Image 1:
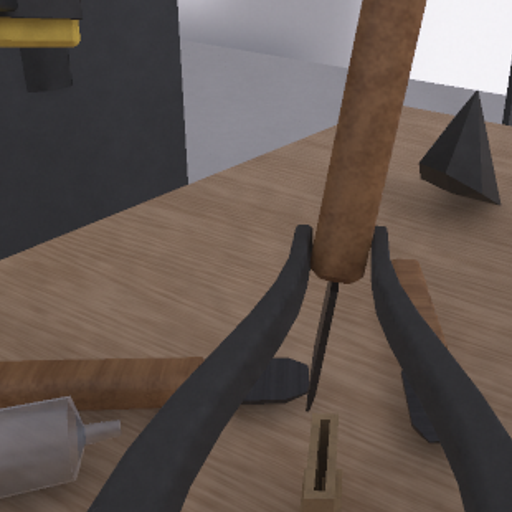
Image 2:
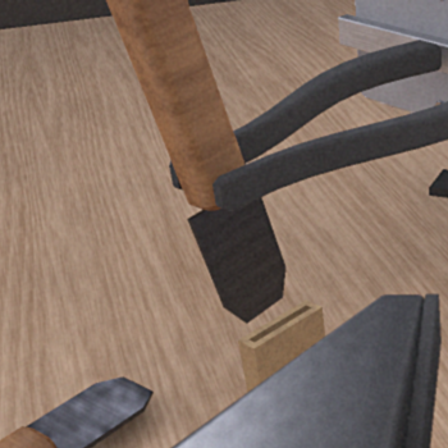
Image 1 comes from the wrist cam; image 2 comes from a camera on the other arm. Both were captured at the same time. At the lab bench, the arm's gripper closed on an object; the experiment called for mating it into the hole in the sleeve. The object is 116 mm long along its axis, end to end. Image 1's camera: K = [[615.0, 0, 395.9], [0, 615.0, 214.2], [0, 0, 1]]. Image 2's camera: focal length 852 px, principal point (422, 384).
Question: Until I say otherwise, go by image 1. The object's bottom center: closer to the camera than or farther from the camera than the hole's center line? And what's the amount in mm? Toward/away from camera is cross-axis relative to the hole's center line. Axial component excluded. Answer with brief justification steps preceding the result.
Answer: Image 1: bottom at (309, 394), hole at (322, 452)
Image 2: bottom at (264, 310), hole at (281, 323)
Let g be the gap along the axis, d the offset away from image 1's camera, and s the offset to the right in image 1
s ≈ -4.0 mm
In image 1 it looks 14.2 mm out along the axis: 0.71 g + 0.7 d + 0.01 s = 14.2
In image 2 it looks 4.4 mm out along the axis: 0.84 g - 0.36 d + 0.4 s = 4.4
Solving: g = 11.1 mm, d = 9.1 mm
Final answer: 9.1 mm farther
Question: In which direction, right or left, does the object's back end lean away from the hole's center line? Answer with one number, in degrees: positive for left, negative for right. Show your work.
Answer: Bottom at (309, 394)
50 mm back along its center line: (347, 217)
If it were straight, that would be at (314, 221)
The difference has a component of 33.1 px right
At about 4.27 px/mm, that's 33.1 / 4.27 = 7.8 mm
Its back end leans asin(7.8 / 50) = 9° that way, so its bottom points left
Final answer: -9
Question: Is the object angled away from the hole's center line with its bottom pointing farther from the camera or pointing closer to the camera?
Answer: Closer
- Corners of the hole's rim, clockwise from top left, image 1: (320, 419), (330, 419), (325, 491), (313, 490)
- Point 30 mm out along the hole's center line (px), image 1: (326, 356)
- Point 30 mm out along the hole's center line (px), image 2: (268, 235)
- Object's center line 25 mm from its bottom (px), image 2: (235, 234)
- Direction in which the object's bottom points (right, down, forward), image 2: [0.21, 0.79, 0.58]
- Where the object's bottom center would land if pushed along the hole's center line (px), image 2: (269, 341)
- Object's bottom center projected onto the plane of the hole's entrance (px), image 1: (308, 427)
